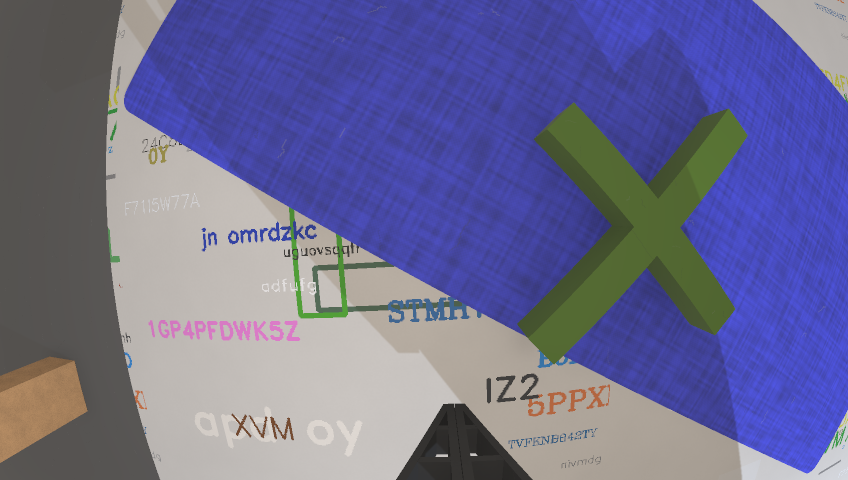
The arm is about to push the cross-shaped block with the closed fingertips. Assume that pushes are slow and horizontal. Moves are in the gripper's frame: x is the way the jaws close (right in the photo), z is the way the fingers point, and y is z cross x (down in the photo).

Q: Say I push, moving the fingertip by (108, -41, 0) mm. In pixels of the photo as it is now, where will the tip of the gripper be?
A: (717, 293)

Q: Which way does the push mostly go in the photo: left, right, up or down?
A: right

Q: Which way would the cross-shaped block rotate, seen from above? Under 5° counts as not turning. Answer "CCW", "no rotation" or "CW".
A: CCW

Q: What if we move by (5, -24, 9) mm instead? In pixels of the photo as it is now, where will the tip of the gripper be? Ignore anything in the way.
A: (465, 345)

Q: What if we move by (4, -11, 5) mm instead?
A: (465, 381)
